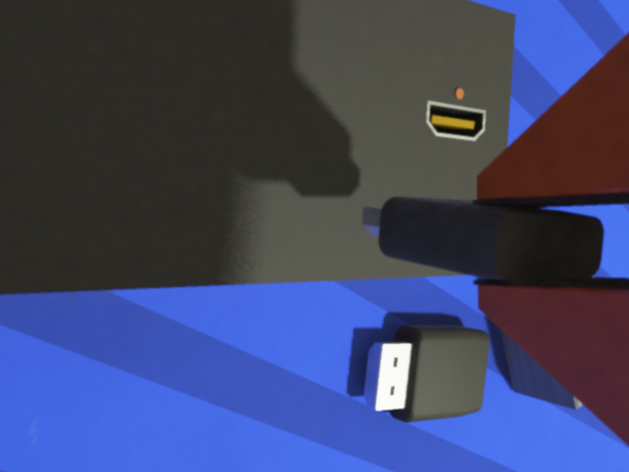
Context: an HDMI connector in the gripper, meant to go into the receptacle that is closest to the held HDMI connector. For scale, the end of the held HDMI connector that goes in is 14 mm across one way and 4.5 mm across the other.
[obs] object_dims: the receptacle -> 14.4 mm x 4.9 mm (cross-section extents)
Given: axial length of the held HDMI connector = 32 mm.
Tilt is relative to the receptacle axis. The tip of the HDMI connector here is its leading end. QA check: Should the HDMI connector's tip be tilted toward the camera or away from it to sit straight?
The tip should be tilted 4.7° toward the camera.
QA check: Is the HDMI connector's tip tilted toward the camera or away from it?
The tip is tilted 4.7° away from the camera.
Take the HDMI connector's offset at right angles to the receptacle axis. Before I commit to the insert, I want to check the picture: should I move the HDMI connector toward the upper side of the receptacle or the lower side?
Move it toward the upper side in the picture.
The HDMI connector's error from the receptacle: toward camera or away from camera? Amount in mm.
Toward camera, 24.1 mm.
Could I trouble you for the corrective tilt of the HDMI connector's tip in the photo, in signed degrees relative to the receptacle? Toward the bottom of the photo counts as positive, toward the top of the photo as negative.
+1.8°
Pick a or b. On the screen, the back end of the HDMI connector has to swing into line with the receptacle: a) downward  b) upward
b
